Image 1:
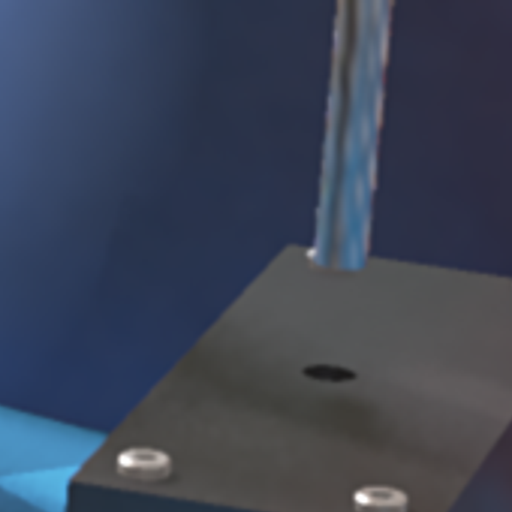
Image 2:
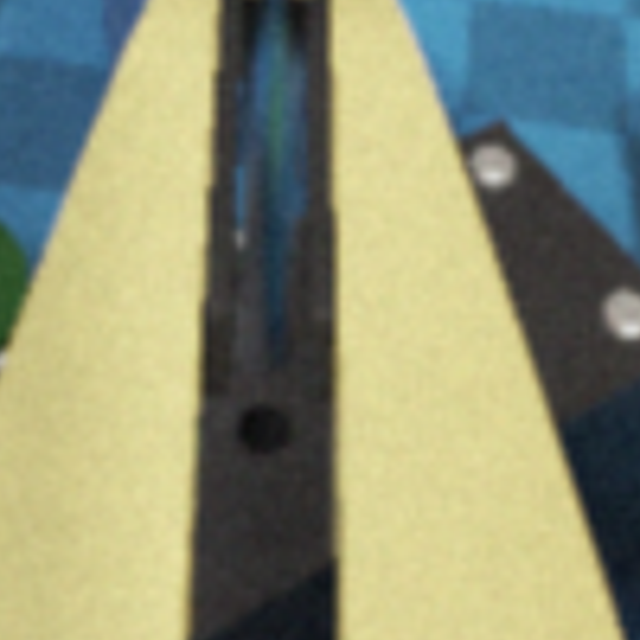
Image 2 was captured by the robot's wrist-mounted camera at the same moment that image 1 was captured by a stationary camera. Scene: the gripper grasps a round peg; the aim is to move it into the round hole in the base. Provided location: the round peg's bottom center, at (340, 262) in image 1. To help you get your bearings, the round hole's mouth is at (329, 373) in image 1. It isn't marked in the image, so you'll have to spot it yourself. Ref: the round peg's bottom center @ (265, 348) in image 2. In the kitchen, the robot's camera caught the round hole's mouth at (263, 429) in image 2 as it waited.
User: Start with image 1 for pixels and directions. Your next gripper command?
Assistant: It's lined up and straight, so slide it straight in.
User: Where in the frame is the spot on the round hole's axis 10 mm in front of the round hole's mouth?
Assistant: (339, 271)
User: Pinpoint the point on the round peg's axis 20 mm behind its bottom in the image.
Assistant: (360, 53)
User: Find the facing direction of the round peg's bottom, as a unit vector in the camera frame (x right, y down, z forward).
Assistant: [-0.08, 0.93, 0.36]
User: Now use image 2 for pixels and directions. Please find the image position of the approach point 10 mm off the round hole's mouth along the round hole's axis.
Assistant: (265, 355)
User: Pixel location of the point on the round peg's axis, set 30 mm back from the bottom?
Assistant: (271, 100)
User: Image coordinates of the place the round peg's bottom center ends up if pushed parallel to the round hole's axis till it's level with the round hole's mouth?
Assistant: (263, 429)
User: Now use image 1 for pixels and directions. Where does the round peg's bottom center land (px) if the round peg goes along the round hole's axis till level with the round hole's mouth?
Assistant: (329, 373)
